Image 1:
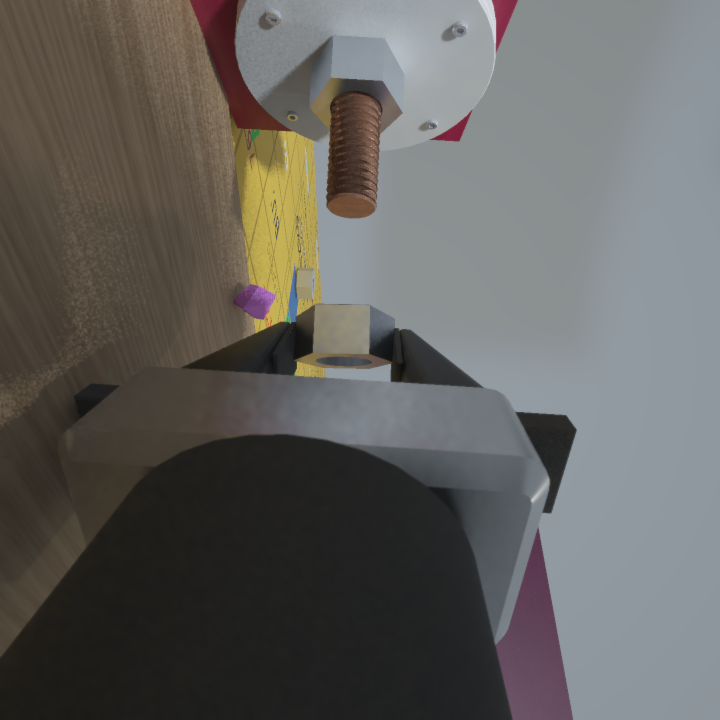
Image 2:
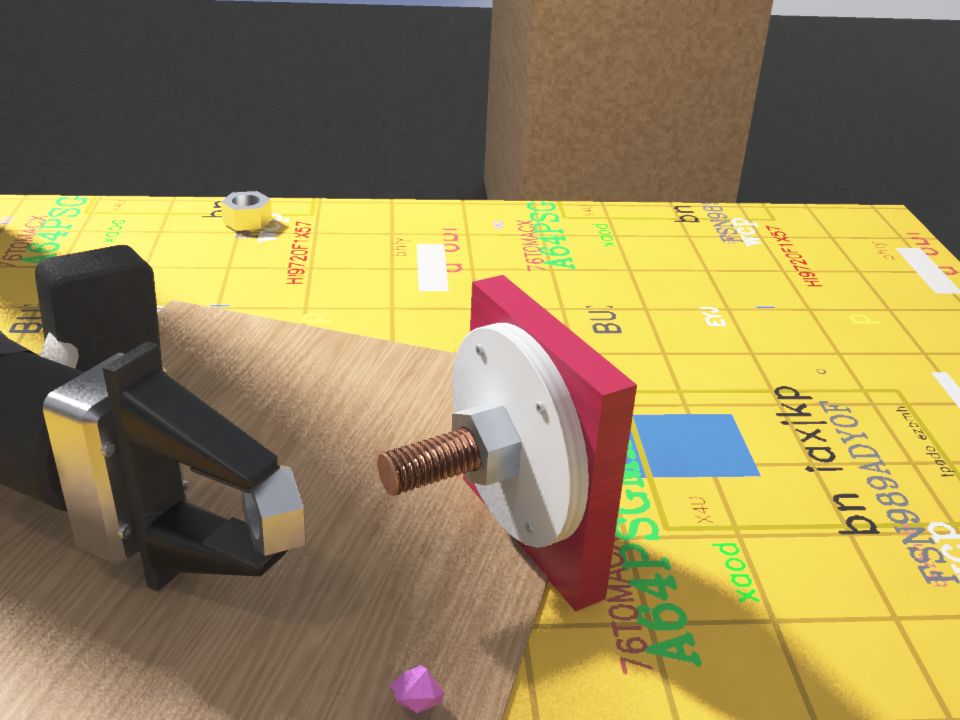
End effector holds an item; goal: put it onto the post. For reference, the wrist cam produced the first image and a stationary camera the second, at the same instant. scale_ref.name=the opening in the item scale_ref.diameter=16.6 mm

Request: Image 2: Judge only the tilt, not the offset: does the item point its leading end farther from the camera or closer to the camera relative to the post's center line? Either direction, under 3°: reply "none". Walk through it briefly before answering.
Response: Leading end at (292, 504)
10 mm back along its center line: (262, 511)
If it were straight, that would be at (263, 513)
The difference has a component of 0.2 px farther from the camera
At about 0.71 px/mm, that's 0.2 / 0.71 = 0.3 mm
Its tail end leans asin(0.3 / 10) = 2° that way, so its leading end points closer to the camera
=> none

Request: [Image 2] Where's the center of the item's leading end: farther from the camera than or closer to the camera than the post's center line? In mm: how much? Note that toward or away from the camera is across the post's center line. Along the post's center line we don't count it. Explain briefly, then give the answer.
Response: Image 2: leading end at (292, 504), post at (386, 474)
Image 1: leading end at (345, 316), post at (351, 208)
Let g be the gap along the axis, d the offset away from image 2's camera, and s the offset downward in image 2
s ≈ 0.1 mm
In image 2 it looks 32.0 mm out along the axis: 0.94 g + 0.34 d = 32.0
In image 1 it looks -0.1 mm across the axis (right is positive): -0.67 d - 0.74 s = -0.1
Solving: g = 34.0 mm, d = 0.0 mm
=> 0.0 mm

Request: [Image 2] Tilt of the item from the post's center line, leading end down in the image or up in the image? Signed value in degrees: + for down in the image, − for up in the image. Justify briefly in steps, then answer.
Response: Leading end at (292, 504)
10 mm back along its center line: (262, 511)
If it were straight, that would be at (263, 513)
The difference has a component of 1.8 px up in the image
At about 3.1 px/mm, that's 1.8 / 3.1 = 0.6 mm
Its tail end leans asin(0.6 / 10) = 3° that way, so its leading end points down in the image
=> 3

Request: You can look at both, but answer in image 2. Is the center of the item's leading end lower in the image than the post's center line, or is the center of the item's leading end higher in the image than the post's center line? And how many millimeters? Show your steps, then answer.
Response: Leading end at (292, 504), post at (386, 474)
Gap along the axis ≈ 33.9 mm
Pushed straight on, it lands at (386, 474)
Its miss has a component of 0.3 px down in the image
Scale that way ≈ 2.94 px/mm
Offset = 0.3 / 2.94 = 0.1 mm
=> Lower, 0.1 mm

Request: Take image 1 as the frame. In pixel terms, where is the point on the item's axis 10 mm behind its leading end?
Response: (344, 349)

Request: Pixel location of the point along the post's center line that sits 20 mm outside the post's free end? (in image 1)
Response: (347, 271)

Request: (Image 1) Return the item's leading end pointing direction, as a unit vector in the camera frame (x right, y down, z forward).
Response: [0.02, -0.98, 0.17]

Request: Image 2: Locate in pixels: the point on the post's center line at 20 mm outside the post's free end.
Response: (332, 491)

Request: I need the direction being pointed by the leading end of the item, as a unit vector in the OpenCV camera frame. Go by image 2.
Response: [0.89, -0.19, 0.41]

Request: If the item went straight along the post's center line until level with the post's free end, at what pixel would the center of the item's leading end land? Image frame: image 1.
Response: (350, 208)
